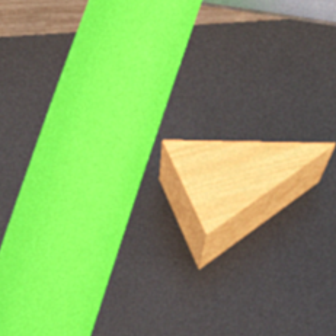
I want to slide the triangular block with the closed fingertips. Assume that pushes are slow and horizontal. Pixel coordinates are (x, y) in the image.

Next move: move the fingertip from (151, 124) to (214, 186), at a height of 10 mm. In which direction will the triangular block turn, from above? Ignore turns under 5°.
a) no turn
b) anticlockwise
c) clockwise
b
